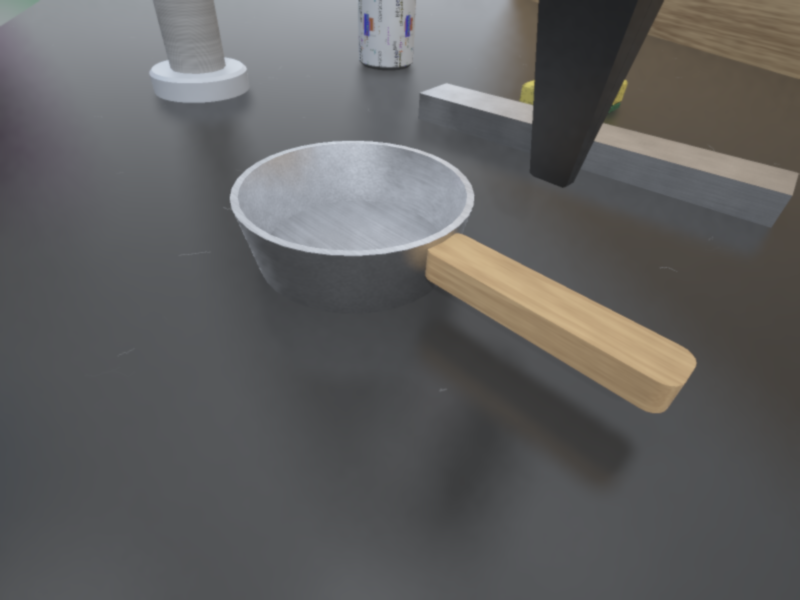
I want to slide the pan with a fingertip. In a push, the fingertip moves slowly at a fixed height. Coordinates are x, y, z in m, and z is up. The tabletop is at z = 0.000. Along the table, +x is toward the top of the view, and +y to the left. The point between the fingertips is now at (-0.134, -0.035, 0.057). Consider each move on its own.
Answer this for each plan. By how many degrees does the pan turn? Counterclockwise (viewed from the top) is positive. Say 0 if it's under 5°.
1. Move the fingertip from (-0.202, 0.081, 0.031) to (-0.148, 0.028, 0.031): 21
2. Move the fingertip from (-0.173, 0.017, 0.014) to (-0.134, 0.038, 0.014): 0
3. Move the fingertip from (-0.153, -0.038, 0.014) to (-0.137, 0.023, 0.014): -11
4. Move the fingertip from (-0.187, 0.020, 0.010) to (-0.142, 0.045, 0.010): -10
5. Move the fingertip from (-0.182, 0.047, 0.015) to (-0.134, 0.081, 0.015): -35
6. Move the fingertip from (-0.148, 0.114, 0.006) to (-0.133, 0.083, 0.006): 0
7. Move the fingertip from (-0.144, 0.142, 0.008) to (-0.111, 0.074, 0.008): -6
